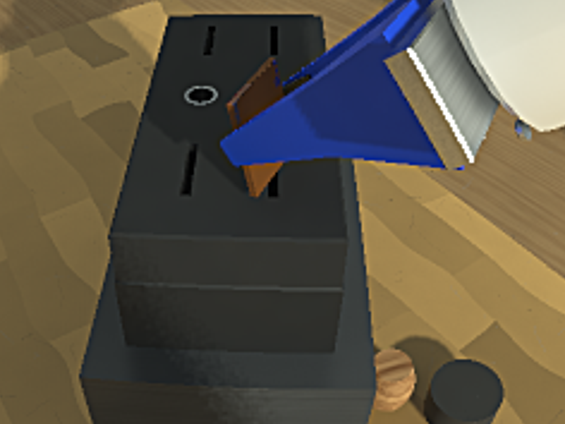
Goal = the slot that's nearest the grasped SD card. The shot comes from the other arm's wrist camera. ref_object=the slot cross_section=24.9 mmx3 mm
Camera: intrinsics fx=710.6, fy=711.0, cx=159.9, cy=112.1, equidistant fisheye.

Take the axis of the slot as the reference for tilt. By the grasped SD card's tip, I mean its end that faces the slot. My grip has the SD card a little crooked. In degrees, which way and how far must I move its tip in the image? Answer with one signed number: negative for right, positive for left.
11°
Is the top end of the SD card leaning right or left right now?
Left
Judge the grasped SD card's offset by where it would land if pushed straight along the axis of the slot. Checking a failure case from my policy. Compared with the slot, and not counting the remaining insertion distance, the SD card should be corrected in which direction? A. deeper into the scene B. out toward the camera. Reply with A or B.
A
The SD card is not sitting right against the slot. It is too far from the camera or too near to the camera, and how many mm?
Too near to the camera, by 5.1 mm.
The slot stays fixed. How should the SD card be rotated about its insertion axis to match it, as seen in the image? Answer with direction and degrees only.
counterclockwise 28 degrees
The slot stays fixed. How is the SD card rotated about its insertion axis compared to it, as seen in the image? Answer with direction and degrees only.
clockwise 28 degrees
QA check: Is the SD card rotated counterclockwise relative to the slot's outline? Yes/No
No
